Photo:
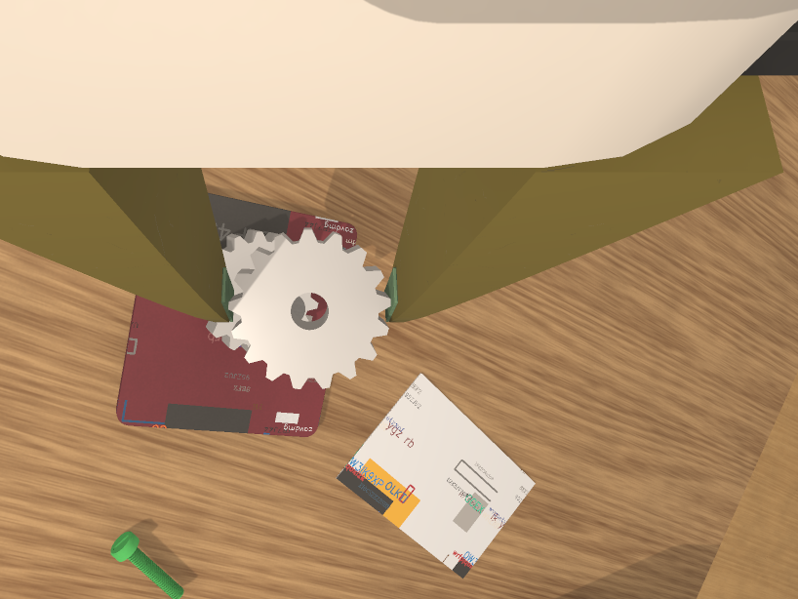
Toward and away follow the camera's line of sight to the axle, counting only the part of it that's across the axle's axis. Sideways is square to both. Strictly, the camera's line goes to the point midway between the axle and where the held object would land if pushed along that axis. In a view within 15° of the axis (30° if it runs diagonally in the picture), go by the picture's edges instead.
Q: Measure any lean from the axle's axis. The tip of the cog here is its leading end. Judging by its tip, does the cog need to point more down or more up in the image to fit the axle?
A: down
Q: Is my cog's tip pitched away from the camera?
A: Yes.
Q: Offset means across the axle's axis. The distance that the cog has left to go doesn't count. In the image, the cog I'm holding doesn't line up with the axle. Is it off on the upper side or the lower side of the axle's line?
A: upper
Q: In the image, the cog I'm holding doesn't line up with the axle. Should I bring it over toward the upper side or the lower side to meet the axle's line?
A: lower
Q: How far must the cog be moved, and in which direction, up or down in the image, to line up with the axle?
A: 4 mm down
